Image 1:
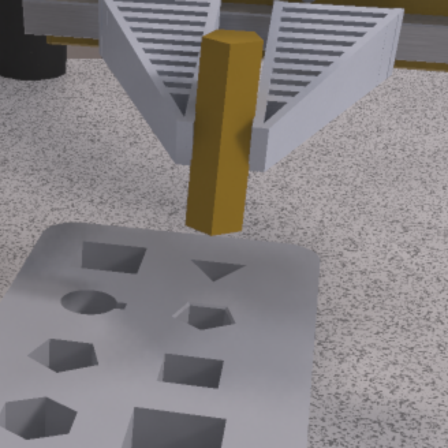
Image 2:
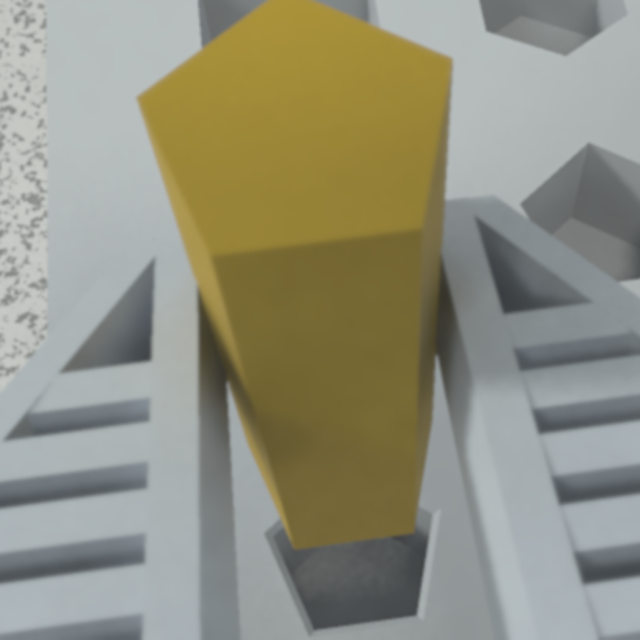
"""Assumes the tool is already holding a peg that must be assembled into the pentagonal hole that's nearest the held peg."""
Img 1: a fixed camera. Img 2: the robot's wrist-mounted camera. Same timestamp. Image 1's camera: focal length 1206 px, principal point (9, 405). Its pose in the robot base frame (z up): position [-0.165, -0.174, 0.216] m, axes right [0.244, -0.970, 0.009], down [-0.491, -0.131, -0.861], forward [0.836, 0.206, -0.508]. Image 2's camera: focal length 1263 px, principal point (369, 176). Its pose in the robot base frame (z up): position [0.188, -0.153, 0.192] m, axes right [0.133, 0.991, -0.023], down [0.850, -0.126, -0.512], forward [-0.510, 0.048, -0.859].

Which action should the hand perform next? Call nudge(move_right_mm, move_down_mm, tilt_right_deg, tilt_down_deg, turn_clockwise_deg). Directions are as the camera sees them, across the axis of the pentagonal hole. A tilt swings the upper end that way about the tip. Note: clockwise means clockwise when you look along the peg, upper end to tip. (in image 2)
nudge(0.1, 0.1, 0, 0, 0)
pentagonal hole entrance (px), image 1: (204, 315)
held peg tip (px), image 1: (214, 225)
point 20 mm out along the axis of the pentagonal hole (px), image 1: (211, 251)
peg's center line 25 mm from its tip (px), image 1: (223, 137)
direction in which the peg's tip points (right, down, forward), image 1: [-0.01, 0.86, 0.51]
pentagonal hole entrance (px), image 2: (356, 549)
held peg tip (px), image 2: (344, 461)
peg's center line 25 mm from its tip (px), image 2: (329, 341)
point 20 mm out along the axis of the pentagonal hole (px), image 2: (349, 491)
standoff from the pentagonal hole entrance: 28.1 mm
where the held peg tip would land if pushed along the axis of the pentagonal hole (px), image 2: (355, 548)
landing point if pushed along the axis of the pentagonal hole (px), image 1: (205, 315)
